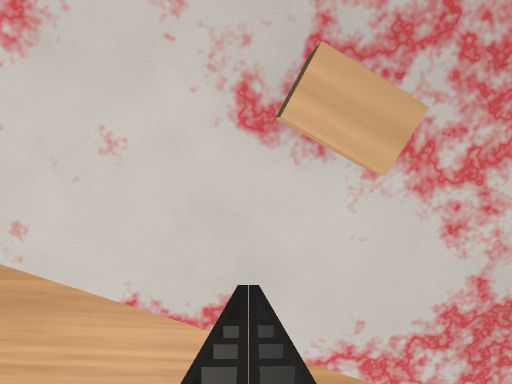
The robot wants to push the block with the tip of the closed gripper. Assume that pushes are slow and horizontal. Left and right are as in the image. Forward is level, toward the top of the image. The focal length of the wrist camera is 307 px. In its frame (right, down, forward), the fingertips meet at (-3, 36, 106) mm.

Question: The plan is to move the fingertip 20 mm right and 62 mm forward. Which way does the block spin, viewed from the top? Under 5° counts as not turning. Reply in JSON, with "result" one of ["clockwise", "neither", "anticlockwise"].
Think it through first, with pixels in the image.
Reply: The push goes from (248, 296) to (312, 112).
In the image, it goes mostly up.
The center of mass is at (345, 113).
The push's line passes left of the center of mass.
Pushing up, left of the center of mass, turns it clockwise.
Answer: {"result": "clockwise"}
